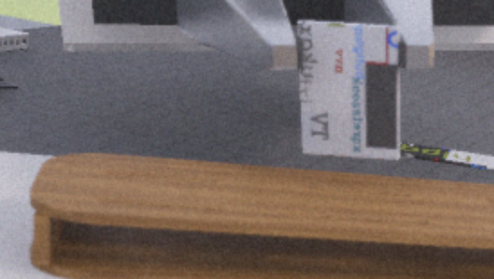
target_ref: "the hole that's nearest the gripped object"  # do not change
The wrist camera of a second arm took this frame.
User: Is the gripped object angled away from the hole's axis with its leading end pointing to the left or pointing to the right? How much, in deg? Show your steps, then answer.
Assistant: Leading end at [351, 156]
30 mm back along its center line: [348, 32]
If it were straight, that would be at [362, 32]
The difference has a component of 14.2 px to the left
At about 4.29 px/mm, that's 14.2 / 4.29 = 3.3 mm
Its back end leans asin(3.3 / 30) = 6° that way, so its leading end points to the right
=> 6 degrees right
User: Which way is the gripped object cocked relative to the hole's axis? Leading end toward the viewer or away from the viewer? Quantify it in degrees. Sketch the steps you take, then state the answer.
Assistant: If it were straight, the gripped object would be seen about 77° from end-on
It's seen about 75° from end-on
Its back end leans 77 - 75 = 2° toward the viewer, so its leading end points away from the viewer
=> 2 degrees away
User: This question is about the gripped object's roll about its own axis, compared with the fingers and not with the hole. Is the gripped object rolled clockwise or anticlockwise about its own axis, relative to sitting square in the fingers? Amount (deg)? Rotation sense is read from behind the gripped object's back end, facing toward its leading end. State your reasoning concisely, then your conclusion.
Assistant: Across its leading end, its midline runs from [304, 152] to [398, 159]
Square in the fingers, that would run from [301, 157] to [399, 154]
So it's rolled about 22° clockwise
=> 22 degrees clockwise
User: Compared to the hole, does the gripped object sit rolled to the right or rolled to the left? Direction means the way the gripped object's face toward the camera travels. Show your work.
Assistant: Across its leading end, its midline runs from [304, 152] to [398, 159]
Matched to the hole, that would run from [301, 157] to [399, 154]
So it's rolled about 22° to the left
=> Left
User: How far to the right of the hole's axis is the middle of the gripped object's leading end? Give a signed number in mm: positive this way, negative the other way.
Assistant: -2.7
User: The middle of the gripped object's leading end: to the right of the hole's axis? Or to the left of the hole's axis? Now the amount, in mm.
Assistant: 2.7 mm left
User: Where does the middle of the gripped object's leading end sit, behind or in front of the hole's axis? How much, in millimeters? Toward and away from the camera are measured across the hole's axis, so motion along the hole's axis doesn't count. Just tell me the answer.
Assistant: 1.9 mm behind
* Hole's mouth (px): [358, 190]
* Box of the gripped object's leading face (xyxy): [302, 151, 399, 160]
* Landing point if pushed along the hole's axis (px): [348, 187]
